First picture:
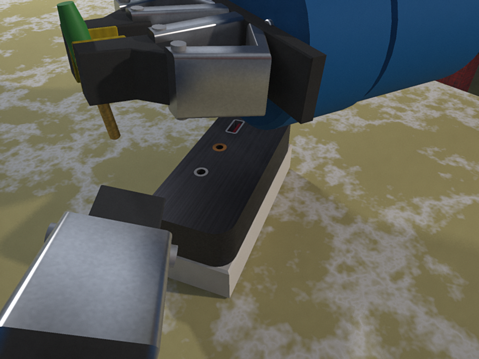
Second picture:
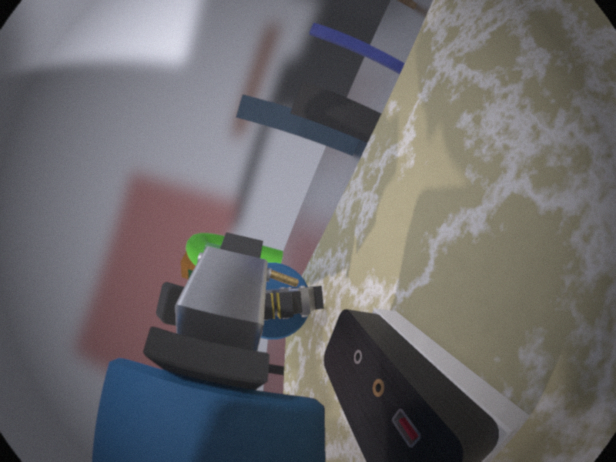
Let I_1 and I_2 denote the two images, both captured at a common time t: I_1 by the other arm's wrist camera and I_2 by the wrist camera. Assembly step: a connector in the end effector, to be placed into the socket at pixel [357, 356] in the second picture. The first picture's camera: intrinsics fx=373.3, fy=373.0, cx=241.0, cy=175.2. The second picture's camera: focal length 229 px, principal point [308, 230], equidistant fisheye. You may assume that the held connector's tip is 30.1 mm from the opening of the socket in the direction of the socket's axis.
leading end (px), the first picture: [115, 137]
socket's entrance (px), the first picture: [201, 171]
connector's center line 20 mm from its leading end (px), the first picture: [97, 88]
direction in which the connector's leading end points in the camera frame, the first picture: [0.10, 0.77, 0.63]
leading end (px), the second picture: [297, 283]
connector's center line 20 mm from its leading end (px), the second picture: [258, 268]
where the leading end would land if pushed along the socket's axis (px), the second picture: [352, 295]
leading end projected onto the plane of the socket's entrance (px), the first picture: [130, 197]
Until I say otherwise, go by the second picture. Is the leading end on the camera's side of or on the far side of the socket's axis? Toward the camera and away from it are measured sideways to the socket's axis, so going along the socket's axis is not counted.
far side
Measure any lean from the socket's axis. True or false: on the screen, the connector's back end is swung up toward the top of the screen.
True
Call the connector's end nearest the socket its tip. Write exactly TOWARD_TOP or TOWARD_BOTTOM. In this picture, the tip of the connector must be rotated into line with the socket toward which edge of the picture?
TOWARD_TOP
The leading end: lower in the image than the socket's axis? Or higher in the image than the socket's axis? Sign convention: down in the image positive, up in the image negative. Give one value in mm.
-29.7
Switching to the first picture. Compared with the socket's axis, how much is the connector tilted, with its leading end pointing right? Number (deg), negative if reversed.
6
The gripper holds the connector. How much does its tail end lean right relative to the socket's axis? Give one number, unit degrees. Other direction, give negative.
-6
